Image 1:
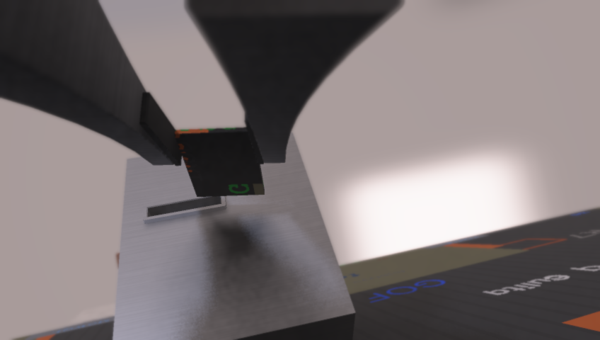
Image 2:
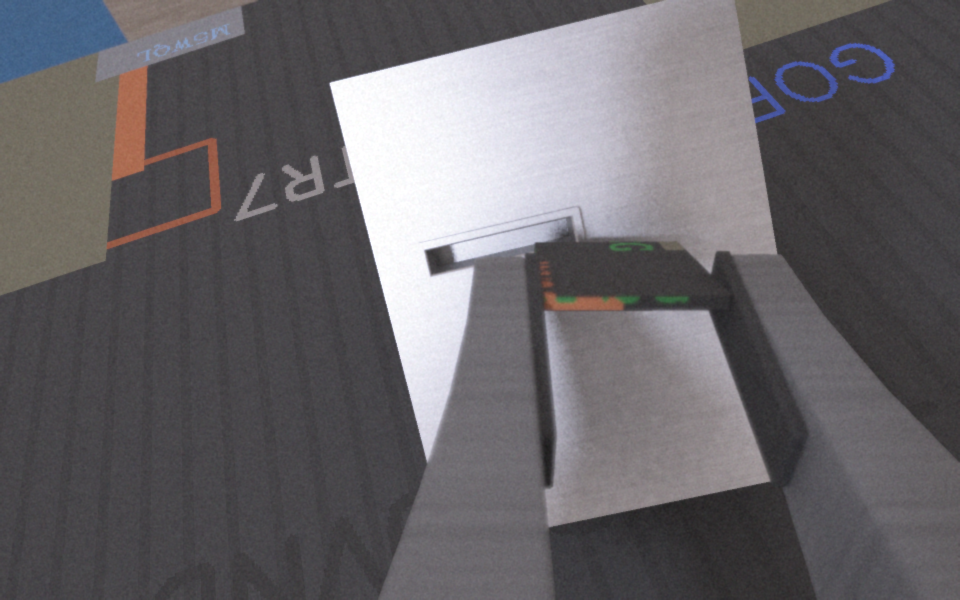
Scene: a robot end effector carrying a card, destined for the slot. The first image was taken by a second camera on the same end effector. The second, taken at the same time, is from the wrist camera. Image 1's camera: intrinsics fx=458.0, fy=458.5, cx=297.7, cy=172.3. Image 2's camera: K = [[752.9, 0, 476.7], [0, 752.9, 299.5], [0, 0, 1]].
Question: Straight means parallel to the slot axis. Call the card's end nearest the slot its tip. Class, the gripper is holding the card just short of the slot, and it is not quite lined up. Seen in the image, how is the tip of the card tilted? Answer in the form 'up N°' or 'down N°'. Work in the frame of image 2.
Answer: up 7.2°

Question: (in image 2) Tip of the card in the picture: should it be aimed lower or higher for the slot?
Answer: lower

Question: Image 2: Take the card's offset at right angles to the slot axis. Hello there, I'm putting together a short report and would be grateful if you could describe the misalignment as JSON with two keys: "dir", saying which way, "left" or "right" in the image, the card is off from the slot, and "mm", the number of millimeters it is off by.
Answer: {"dir": "right", "mm": 17.6}

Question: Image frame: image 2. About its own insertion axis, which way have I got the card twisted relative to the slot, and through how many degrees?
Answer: Clockwise, through 12.4 degrees.

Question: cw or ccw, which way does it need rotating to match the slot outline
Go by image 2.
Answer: ccw

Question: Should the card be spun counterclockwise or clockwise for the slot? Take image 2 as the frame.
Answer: Counterclockwise
